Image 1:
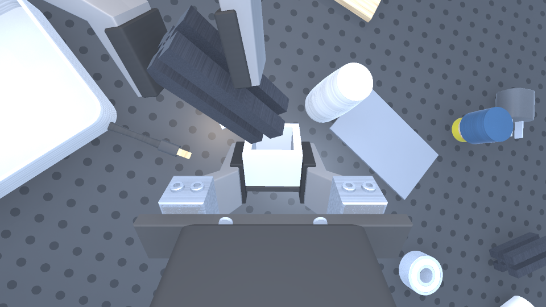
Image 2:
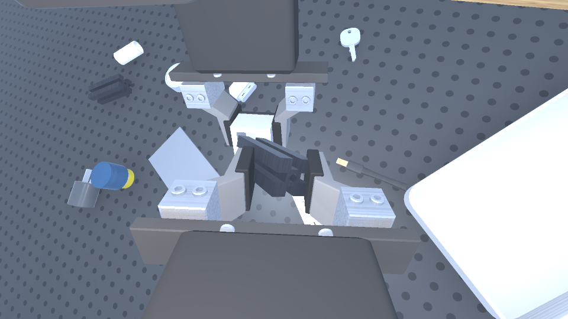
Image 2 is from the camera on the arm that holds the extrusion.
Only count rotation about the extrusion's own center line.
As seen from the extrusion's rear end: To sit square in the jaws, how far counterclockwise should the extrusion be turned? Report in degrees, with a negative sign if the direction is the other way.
10

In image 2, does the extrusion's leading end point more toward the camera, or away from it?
away

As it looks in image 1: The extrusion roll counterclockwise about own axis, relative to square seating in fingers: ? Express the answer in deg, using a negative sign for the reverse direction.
-10

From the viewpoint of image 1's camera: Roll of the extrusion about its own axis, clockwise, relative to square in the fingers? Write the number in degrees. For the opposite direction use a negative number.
10
